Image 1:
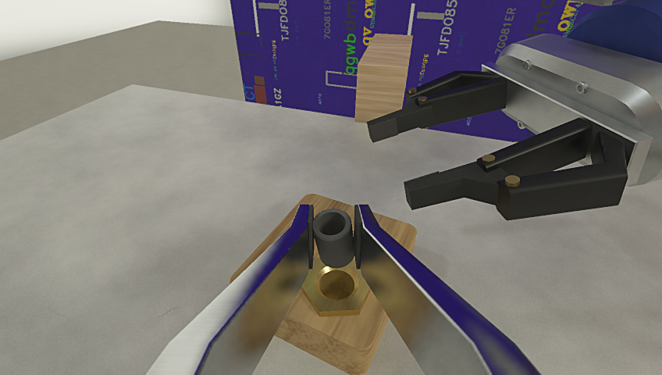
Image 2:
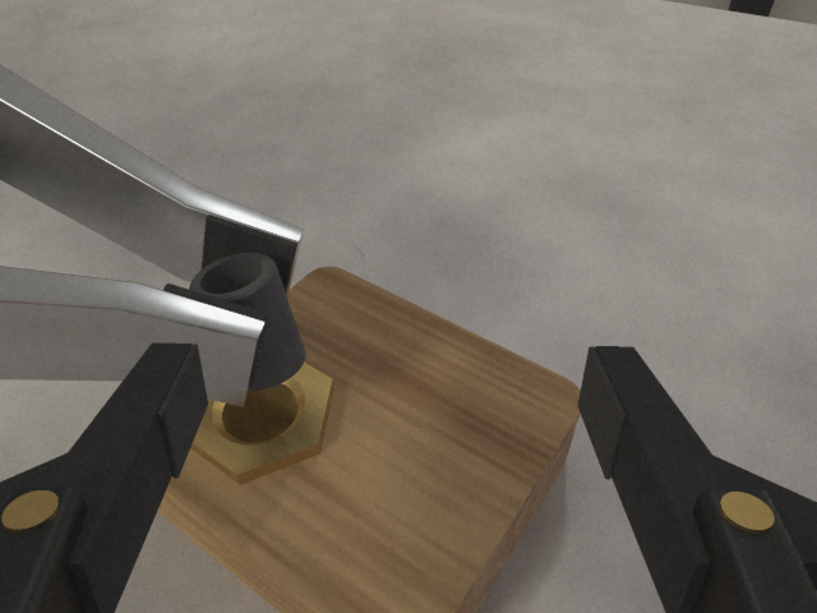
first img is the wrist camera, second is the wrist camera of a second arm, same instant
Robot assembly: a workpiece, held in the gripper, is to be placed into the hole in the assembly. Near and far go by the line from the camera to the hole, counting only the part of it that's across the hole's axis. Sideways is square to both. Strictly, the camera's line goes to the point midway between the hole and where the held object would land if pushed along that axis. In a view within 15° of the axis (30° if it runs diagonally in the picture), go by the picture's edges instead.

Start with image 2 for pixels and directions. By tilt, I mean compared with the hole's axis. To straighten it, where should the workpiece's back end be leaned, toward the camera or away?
It should be leaned toward the camera.
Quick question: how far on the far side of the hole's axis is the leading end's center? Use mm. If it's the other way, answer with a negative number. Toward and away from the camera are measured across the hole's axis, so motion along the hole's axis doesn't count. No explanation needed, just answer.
-2.2
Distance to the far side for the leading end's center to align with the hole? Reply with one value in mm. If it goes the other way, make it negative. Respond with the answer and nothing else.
2.2
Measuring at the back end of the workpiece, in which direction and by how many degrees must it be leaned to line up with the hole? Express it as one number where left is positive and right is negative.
-5°
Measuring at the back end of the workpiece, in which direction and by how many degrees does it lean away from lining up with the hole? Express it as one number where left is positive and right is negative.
+5°
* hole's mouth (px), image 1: (336,281)
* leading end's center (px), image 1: (337,252)
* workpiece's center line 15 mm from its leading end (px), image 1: (333,233)
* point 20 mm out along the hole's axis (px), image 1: (337,252)
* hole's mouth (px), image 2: (258,405)
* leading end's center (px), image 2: (266,362)
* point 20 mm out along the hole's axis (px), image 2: (240,346)
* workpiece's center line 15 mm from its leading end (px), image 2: (243,304)
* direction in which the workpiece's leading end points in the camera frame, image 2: [0.17, 0.79, 0.58]
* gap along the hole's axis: 15.5 mm
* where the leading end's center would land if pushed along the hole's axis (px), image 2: (278,407)
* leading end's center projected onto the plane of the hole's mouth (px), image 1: (336,274)
